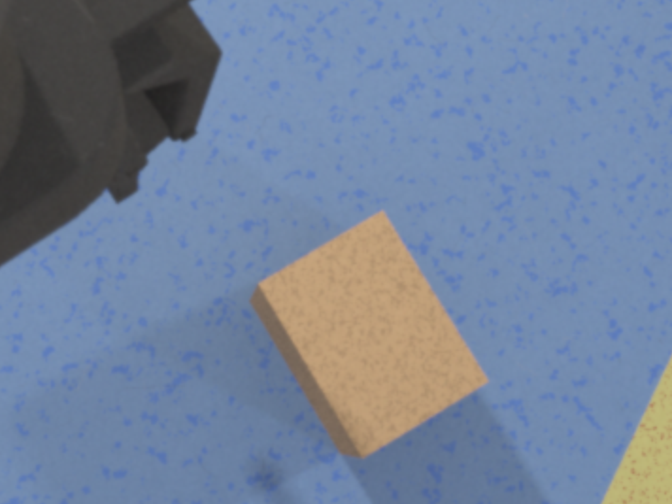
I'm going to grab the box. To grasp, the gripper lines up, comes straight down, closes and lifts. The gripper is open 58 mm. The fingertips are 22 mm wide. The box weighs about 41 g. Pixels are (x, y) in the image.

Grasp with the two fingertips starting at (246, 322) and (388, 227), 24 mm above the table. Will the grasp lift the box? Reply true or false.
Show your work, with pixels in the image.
Way in: clear.
The fingers overlap it by 36 mm from their tips.
Width at the pads: 45 mm
Once gripped, the pads press on it head-on.
Weight: about 41 g
Center of mass: (360, 338), 26 mm horizontally from the middle of where it's gripped
The pads can hold that.
Answer: true
